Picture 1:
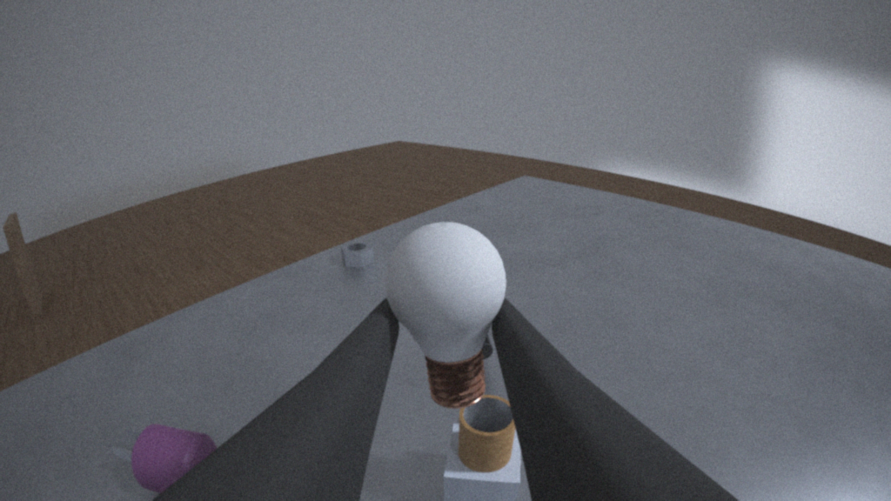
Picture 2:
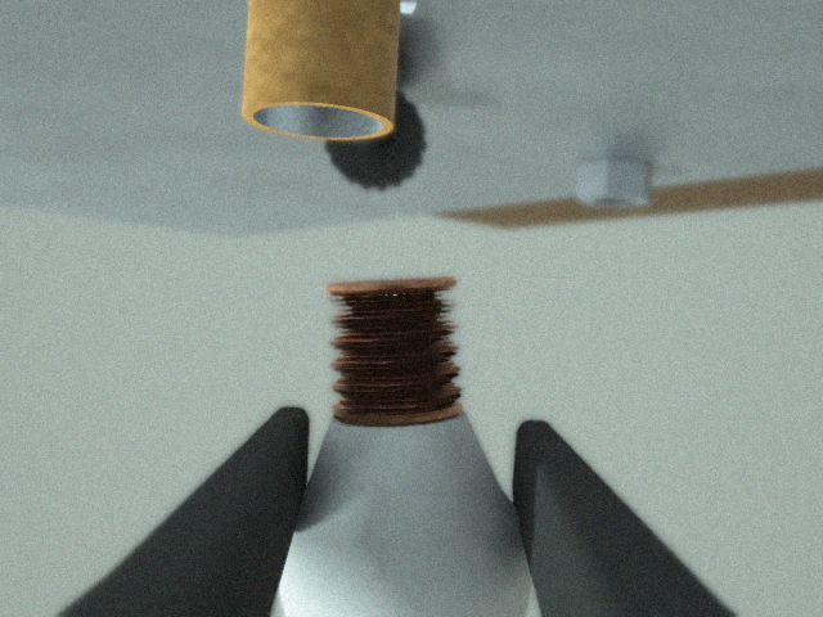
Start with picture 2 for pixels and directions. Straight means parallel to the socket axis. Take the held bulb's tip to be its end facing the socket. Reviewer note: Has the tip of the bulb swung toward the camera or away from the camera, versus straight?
The tip has swung 5° toward the camera.
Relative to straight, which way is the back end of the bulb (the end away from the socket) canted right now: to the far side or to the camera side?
Far side
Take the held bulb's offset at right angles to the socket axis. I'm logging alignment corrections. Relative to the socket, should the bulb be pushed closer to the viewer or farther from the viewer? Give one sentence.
It should be pushed farther from the viewer.
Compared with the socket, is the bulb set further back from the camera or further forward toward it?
Further forward
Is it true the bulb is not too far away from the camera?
Yes
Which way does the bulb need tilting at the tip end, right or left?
Right
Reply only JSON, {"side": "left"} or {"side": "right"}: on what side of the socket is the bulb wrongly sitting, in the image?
{"side": "right"}
